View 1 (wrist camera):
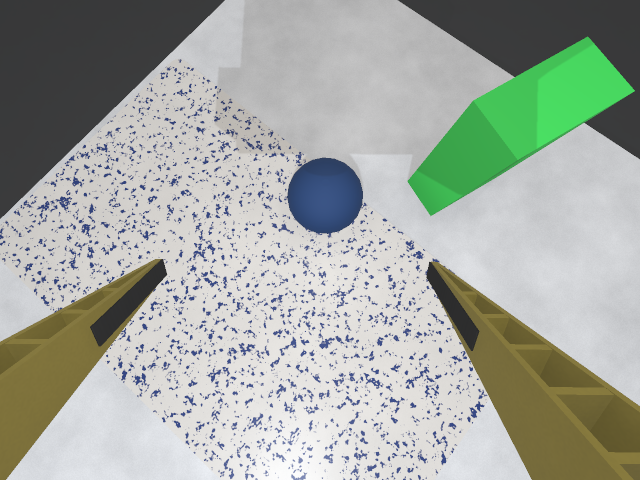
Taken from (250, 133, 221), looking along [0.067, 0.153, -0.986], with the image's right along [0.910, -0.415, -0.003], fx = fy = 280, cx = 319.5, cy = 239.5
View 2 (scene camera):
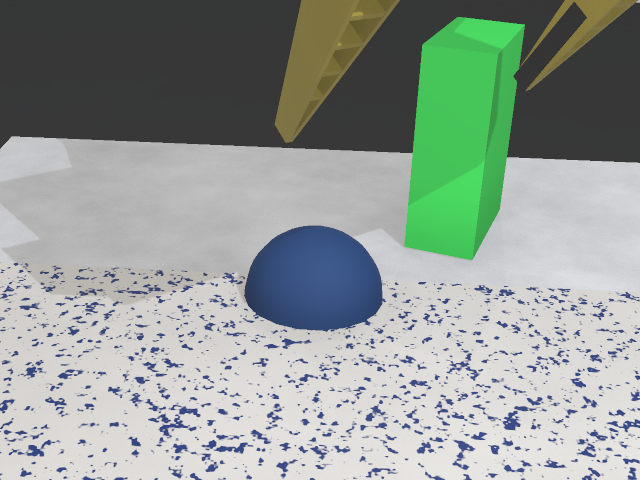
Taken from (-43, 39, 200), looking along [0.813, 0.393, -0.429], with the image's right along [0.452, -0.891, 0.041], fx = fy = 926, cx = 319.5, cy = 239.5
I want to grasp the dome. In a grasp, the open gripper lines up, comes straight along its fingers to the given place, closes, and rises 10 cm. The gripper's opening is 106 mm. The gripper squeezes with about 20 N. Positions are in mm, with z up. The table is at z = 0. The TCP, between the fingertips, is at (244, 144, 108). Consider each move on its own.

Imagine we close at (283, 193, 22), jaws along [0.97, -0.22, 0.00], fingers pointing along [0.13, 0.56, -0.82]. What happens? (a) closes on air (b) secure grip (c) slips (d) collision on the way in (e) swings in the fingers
c

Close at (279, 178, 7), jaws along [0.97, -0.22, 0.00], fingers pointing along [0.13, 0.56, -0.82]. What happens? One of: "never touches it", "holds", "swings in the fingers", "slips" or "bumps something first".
slips

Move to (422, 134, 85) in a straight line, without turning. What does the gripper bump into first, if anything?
The tall block
